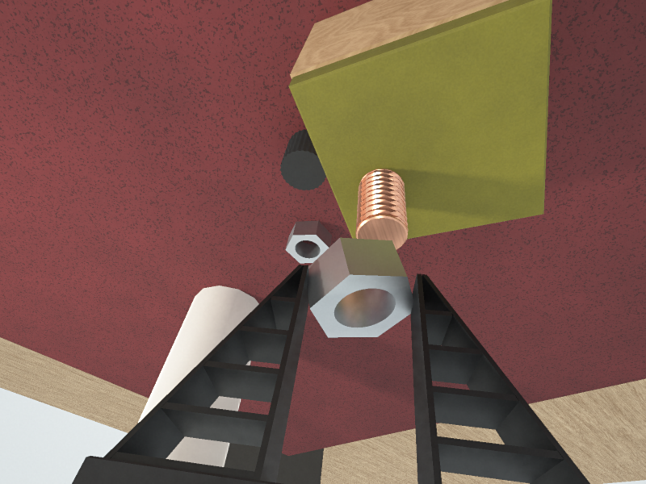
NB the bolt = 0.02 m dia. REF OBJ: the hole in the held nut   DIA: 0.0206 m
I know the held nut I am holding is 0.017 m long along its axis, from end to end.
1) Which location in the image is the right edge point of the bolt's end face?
(406, 236)

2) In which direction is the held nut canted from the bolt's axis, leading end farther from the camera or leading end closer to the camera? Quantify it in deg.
farther, 1 degree

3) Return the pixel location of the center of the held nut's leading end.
(354, 271)

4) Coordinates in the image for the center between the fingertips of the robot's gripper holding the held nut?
(360, 284)

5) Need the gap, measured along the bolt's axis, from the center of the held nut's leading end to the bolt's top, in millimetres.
13.8 mm

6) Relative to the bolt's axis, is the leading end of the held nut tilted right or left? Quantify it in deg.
left, 14 degrees

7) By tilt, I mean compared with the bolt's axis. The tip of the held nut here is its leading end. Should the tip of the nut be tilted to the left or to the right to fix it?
The tip should be tilted to the right.

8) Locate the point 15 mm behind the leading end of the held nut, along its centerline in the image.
(363, 304)

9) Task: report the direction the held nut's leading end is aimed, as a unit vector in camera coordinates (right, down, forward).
[-0.14, -0.67, 0.73]

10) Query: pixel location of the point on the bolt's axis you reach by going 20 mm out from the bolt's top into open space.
(382, 276)

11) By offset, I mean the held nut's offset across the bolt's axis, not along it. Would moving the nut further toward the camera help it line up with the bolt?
Yes

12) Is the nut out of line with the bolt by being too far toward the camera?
No

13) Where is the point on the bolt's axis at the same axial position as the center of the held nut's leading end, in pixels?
(381, 263)

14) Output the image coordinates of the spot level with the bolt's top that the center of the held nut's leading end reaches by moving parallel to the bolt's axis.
(356, 245)

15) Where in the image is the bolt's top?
(381, 236)

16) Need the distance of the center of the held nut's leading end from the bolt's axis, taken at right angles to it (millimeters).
10.8 mm
